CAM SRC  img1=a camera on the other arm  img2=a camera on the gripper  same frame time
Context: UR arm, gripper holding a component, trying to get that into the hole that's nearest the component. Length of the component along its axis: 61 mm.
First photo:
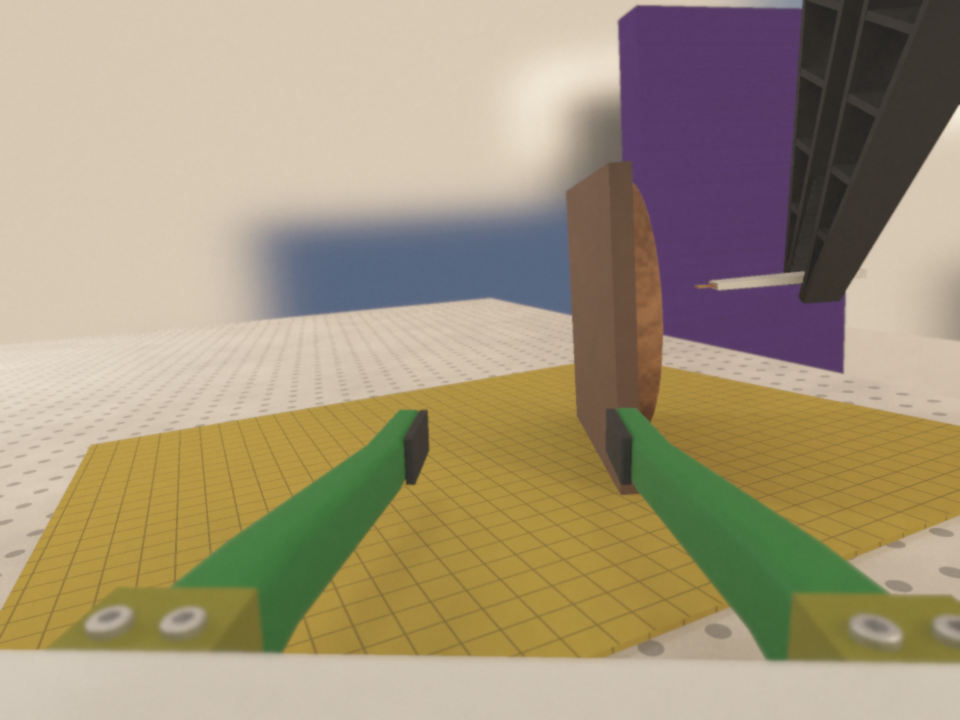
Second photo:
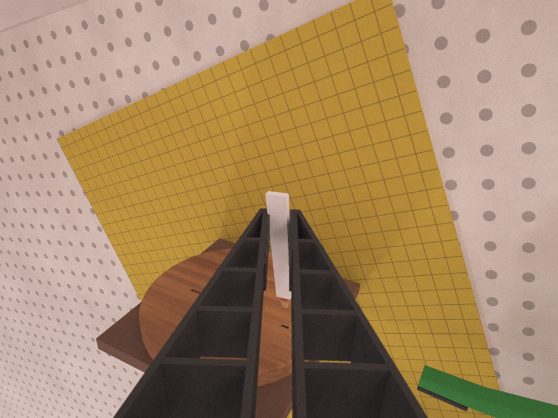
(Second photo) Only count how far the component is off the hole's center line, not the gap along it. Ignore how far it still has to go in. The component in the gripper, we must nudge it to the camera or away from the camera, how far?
Away from the camera, 4.4 mm.

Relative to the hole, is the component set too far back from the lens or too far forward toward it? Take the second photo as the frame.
Too far forward toward the lens, 4.4 mm.

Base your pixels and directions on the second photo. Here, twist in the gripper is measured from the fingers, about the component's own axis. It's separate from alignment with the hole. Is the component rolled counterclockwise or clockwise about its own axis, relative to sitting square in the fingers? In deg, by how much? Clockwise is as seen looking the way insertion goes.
Hard to tell from this view: somewhere between 45 degrees clockwise and 12 degrees clockwise. A closer look or another angle would help.

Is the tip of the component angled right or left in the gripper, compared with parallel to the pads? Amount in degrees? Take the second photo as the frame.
5 degrees right

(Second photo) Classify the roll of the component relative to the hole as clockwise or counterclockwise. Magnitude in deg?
Can't tell exactly from this view: probably between 7 degrees clockwise and 26 degrees counterclockwise. I'd look again from closer, or from another side.

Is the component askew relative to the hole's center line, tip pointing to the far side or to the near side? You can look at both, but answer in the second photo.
near side

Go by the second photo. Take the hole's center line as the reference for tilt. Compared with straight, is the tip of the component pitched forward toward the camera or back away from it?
The tip is pitched forward toward the camera.

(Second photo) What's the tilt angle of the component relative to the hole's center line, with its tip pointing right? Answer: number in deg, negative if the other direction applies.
5

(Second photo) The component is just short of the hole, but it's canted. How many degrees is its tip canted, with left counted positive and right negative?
-5°
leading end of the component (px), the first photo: (696, 287)
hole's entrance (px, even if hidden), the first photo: (648, 301)
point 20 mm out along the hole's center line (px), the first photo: (703, 297)
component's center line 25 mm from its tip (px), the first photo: (763, 280)
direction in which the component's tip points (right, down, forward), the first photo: [-0.99, 0.10, -0.07]
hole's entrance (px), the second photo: (285, 326)
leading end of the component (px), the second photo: (284, 307)
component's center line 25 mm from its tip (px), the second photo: (281, 263)
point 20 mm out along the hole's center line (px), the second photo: (286, 296)
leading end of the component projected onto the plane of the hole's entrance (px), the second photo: (283, 332)
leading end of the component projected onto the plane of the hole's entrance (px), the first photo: (648, 290)

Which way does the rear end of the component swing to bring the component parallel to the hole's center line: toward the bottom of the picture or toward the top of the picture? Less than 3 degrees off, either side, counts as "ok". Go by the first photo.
ok

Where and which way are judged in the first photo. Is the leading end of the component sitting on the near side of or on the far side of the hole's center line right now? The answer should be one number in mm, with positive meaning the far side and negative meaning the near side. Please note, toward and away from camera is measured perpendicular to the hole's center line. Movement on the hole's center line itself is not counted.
-1.8

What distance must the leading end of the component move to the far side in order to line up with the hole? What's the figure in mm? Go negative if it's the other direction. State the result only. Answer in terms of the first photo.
1.8
